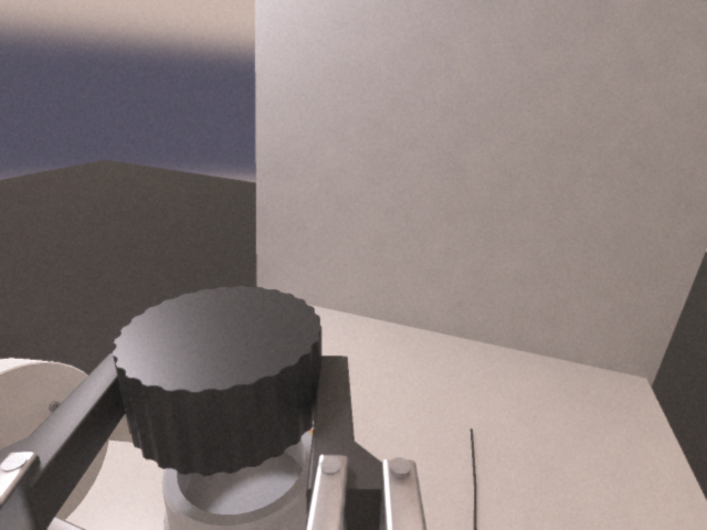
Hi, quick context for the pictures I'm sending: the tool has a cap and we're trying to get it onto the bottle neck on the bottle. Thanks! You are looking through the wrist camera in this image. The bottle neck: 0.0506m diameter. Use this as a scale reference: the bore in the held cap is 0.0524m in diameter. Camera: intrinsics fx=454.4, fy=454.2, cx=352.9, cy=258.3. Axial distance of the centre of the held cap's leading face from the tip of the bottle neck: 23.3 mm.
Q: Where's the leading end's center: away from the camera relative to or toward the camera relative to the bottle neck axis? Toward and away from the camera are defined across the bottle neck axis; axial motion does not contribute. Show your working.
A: Leading end at (230, 401), bottle neck at (242, 459)
Gap along the axis ≈ 23.3 mm
Pushed straight on, it lands at (236, 457)
Its miss has a component of 3.2 px away from the camera
Scale that way ≈ 2.24 px/mm
Offset = 3.2 / 2.24 = 1.4 mm
Answer: away
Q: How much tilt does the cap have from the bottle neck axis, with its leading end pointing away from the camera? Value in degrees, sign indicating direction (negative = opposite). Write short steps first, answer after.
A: Leading end at (230, 401)
20 mm back along its center line: (224, 347)
If it were straight, that would be at (224, 347)
The difference has a component of 0.0 px away from the camera
At about 1.77 px/mm, that's 0.0 / 1.77 = 0.0 mm
Its rear end leans asin(0.0 / 20) = 0° that way
Answer: 0
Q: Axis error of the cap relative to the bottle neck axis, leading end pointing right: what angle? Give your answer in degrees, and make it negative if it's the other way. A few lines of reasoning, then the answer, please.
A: Leading end at (230, 401)
20 mm back along its center line: (224, 347)
If it were straight, that would be at (224, 347)
The difference has a component of 0.0 px right
At about 3.48 px/mm, that's 0.0 / 3.48 = 0.0 mm
Its rear end leans asin(0.0 / 20) = 0° that way
Answer: 0
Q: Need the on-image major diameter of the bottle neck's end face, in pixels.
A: 155
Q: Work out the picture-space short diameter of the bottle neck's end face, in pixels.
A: 110
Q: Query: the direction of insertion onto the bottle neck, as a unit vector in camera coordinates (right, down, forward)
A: [-0.02, 0.93, 0.37]
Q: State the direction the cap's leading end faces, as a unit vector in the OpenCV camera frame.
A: [-0.02, 0.93, 0.37]
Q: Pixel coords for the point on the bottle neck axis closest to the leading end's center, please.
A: (237, 402)
